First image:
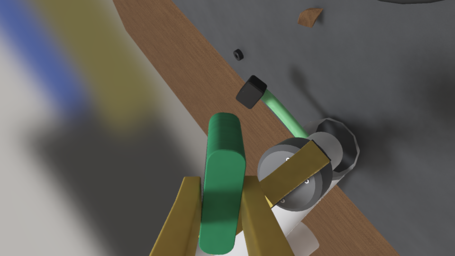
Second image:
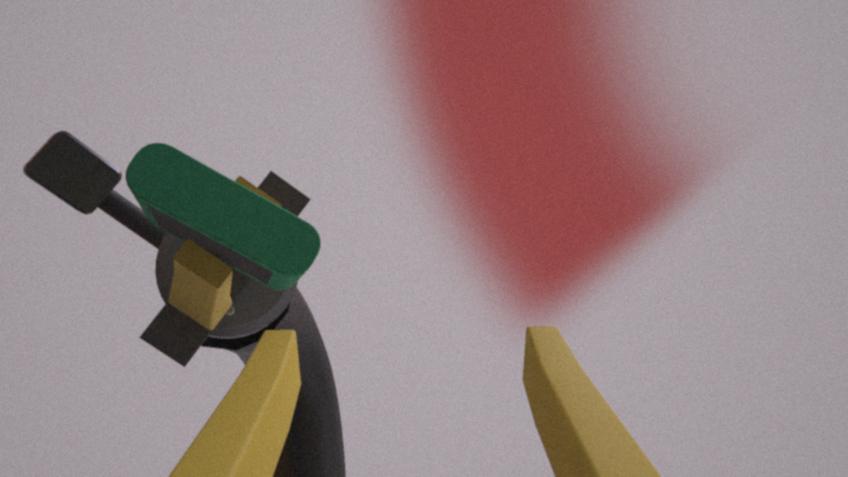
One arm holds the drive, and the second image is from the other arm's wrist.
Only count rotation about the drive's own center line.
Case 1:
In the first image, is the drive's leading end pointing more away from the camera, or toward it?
away
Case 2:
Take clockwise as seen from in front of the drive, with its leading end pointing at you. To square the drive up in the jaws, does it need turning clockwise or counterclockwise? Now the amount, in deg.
clockwise, 6.4°
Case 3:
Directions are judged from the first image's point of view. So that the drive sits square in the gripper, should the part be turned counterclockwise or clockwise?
counterclockwise
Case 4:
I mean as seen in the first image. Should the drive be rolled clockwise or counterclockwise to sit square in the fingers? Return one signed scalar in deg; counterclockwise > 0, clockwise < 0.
6.4
